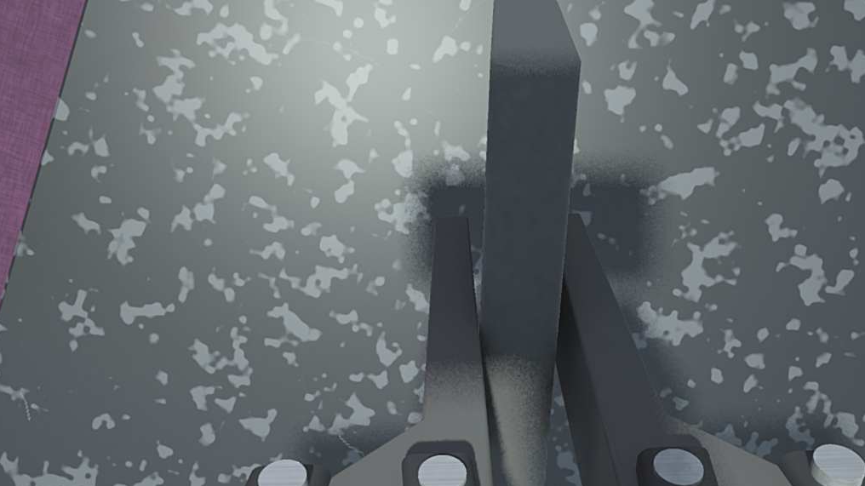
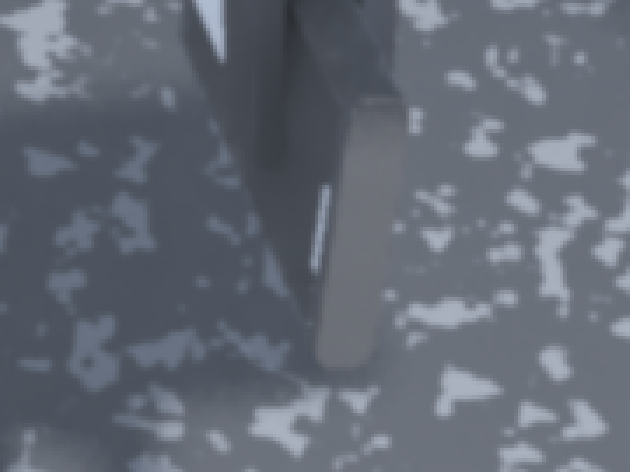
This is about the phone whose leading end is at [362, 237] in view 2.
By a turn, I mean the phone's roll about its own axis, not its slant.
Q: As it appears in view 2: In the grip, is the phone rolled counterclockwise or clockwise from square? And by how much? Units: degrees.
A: 5° clockwise
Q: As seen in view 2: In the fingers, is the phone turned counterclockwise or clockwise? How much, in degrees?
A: 5° clockwise
